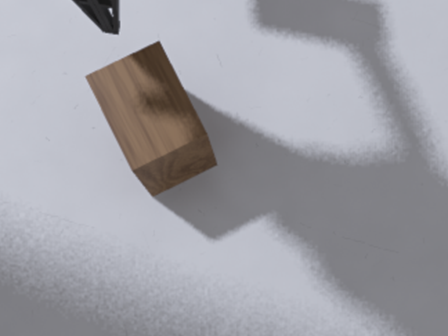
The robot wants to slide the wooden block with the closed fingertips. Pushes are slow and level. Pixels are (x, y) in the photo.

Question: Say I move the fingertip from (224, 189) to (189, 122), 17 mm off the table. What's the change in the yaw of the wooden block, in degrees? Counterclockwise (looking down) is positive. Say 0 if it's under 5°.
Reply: 24
